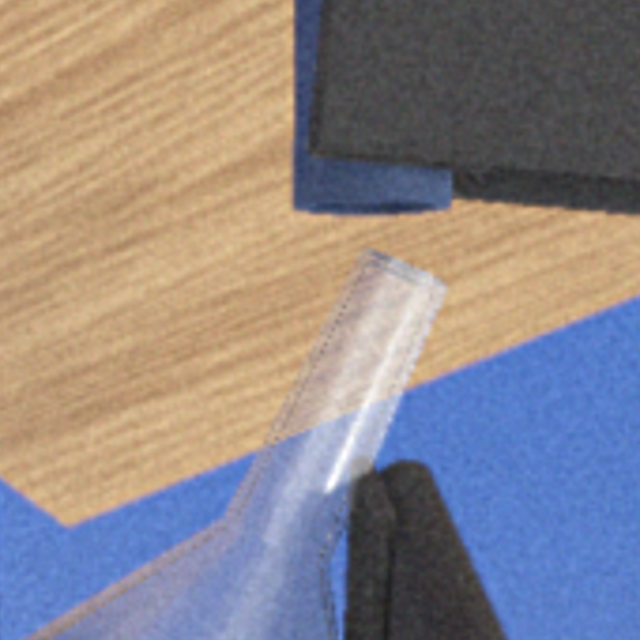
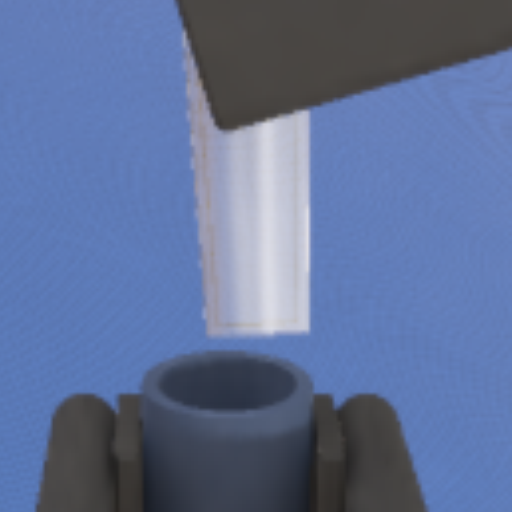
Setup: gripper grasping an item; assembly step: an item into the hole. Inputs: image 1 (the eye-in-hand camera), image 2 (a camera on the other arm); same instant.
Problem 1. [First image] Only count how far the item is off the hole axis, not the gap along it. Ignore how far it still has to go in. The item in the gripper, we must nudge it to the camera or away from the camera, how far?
Away from the camera, 1.9 mm.
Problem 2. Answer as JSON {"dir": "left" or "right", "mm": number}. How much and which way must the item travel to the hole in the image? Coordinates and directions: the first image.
{"dir": "left", "mm": 2.9}
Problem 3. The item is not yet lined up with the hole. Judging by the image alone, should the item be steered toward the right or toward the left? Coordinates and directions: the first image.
Toward the left
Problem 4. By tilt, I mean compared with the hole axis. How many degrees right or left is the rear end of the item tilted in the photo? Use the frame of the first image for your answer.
25° left.
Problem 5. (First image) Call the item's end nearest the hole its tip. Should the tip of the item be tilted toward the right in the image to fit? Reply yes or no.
no
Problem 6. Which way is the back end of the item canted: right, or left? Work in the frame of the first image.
It's canted left.
